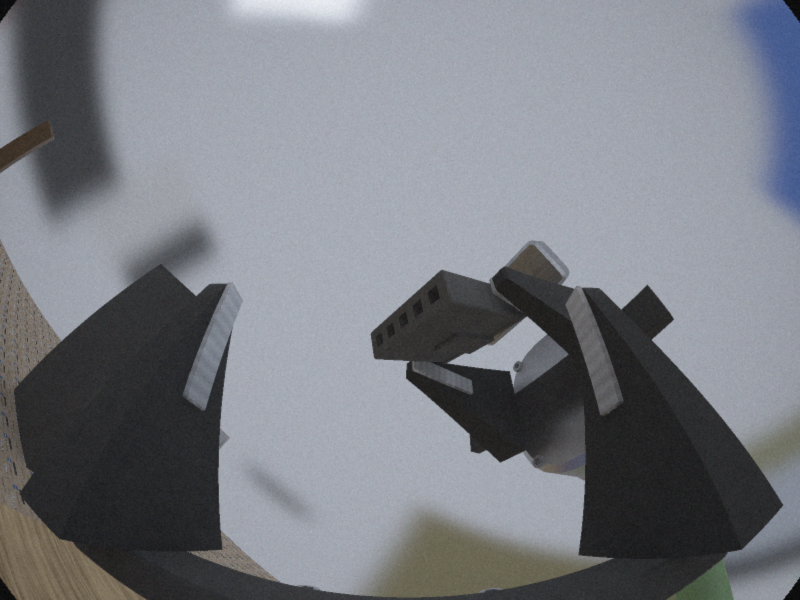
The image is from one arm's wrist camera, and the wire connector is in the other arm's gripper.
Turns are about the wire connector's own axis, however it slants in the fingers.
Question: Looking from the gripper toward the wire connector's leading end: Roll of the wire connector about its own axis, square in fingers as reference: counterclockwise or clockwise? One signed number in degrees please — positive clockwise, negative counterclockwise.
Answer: -12
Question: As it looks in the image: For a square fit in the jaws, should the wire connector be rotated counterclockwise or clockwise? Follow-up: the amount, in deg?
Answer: 12° counterclockwise
